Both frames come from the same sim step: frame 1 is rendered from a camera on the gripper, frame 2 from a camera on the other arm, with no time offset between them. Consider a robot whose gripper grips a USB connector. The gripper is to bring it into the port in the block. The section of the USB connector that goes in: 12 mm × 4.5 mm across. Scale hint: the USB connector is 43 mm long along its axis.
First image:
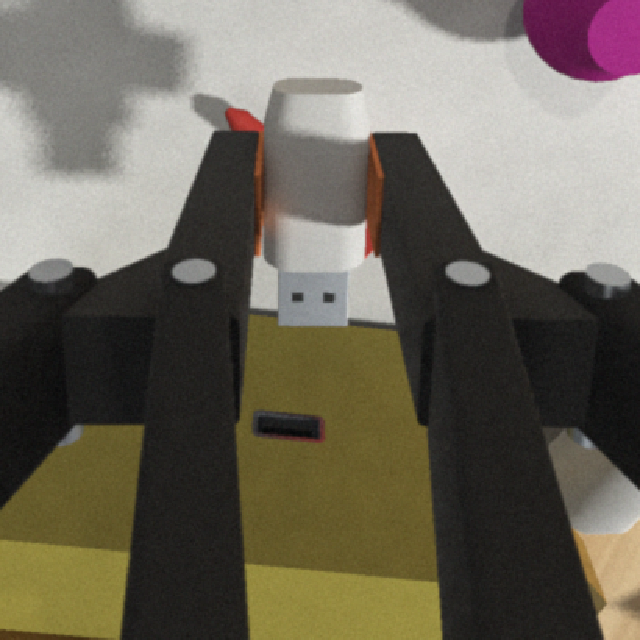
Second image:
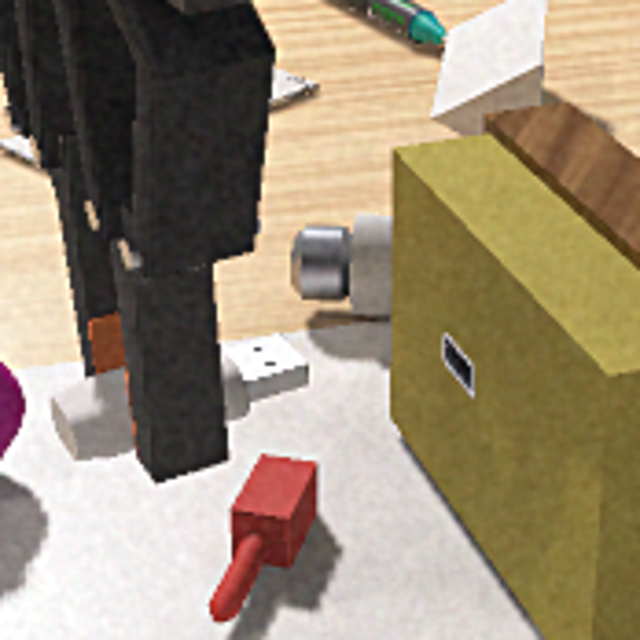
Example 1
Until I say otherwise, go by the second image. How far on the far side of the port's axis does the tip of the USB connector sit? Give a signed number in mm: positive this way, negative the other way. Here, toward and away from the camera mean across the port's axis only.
-4

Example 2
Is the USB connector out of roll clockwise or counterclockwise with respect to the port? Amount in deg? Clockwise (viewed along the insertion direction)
0.3° counterclockwise

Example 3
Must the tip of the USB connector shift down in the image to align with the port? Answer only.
Yes

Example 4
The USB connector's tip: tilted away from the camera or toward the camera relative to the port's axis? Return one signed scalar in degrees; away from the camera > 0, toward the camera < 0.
+4.1

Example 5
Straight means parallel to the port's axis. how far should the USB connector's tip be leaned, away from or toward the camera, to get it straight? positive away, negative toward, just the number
-4.1°

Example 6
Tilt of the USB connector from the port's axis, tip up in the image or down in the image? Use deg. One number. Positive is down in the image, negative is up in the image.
-6.3
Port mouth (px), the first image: (288, 426)
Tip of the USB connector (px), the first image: (312, 318)
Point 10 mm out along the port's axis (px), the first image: (295, 385)
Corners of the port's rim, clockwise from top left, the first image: (257, 413), (319, 419), (320, 439), (256, 433)
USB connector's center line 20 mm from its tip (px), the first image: (314, 214)
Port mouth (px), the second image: (459, 364)
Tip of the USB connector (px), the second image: (294, 359)
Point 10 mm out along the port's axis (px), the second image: (407, 373)
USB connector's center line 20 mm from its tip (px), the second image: (188, 390)
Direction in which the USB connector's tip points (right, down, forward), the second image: [0.92, -0.25, 0.32]
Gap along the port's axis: 31 mm
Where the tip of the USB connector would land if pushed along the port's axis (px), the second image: (459, 329)
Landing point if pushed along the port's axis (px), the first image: (289, 456)
